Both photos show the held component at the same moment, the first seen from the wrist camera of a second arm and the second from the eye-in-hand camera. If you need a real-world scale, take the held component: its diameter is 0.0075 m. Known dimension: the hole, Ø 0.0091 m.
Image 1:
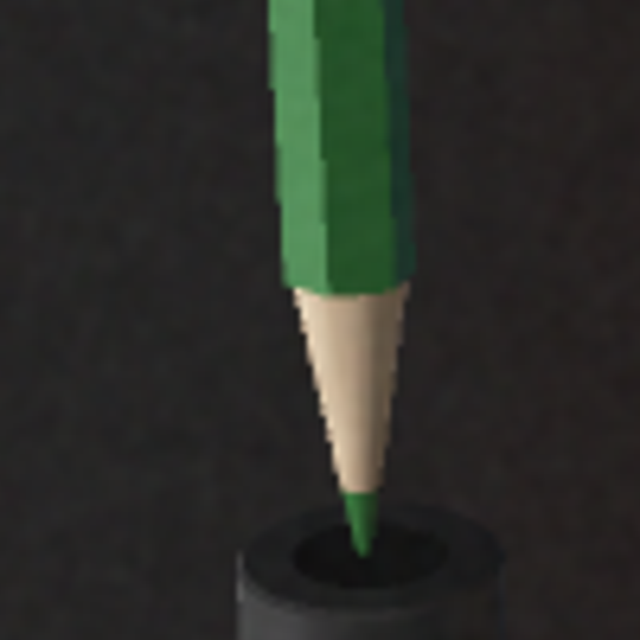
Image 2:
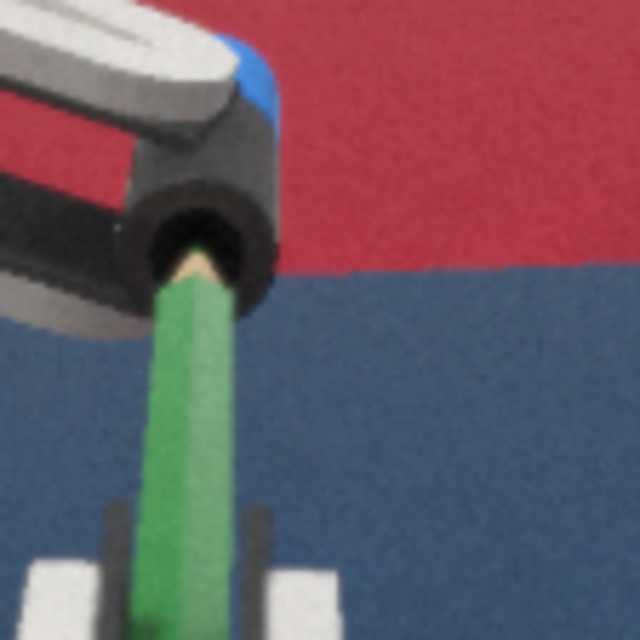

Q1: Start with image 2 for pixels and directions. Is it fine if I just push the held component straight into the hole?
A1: Yes. It's lined up and straight, so push it straight in.
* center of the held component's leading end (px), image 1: (364, 552)
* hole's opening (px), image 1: (370, 554)
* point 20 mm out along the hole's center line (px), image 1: (355, 226)
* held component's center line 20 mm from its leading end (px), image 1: (347, 223)
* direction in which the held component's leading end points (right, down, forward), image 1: [0.04, 0.96, 0.29]
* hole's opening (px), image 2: (197, 254)
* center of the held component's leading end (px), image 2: (197, 251)
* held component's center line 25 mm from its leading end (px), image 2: (193, 344)
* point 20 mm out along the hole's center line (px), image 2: (190, 328)
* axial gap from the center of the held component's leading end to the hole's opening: 0.2 mm
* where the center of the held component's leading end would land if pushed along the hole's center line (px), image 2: (197, 251)
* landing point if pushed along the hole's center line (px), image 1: (364, 554)
